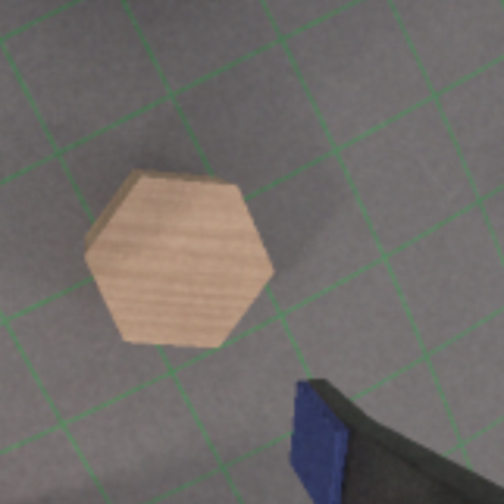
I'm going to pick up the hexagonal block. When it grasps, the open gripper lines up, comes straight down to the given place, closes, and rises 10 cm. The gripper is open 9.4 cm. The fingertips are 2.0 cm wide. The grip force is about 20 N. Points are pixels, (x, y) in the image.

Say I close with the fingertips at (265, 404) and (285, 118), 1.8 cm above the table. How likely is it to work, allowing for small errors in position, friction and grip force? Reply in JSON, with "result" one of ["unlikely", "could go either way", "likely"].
{"result": "unlikely"}
